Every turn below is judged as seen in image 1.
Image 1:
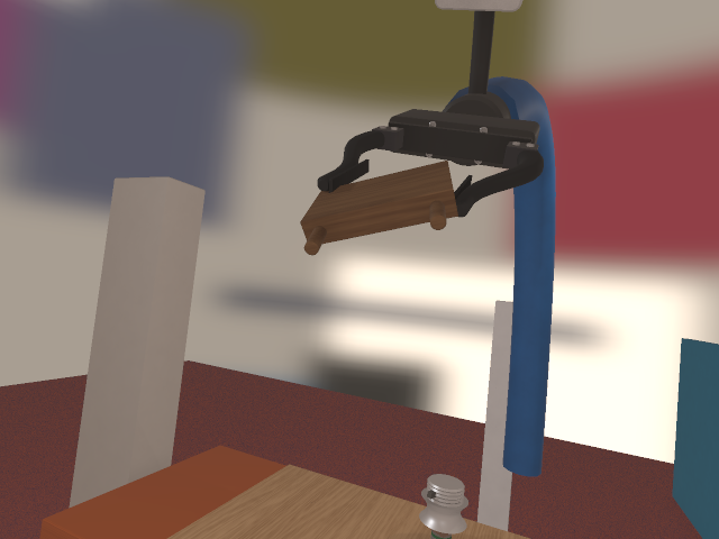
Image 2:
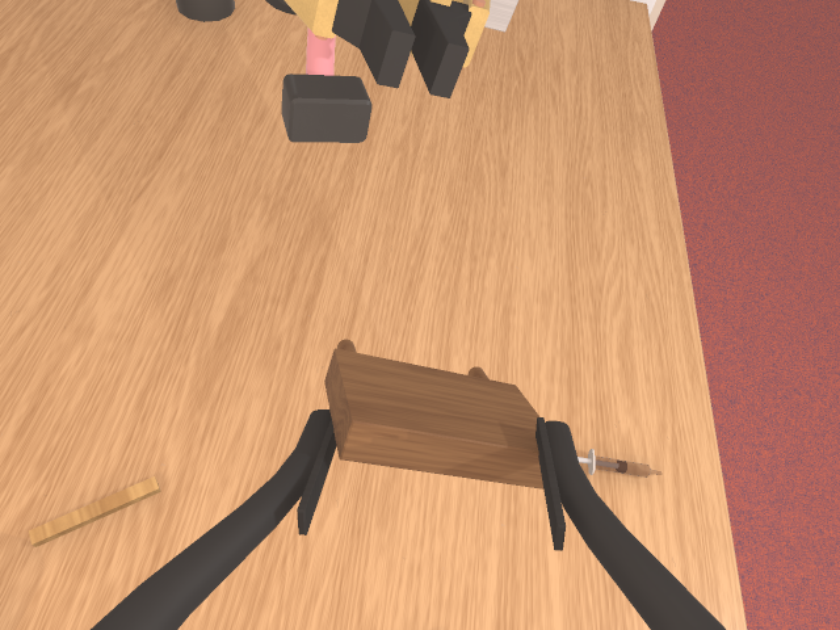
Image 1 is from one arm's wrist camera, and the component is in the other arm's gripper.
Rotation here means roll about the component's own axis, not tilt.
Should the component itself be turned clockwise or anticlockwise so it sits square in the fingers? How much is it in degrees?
clockwise, 18°

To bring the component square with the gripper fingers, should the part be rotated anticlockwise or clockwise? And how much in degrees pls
clockwise, 18°
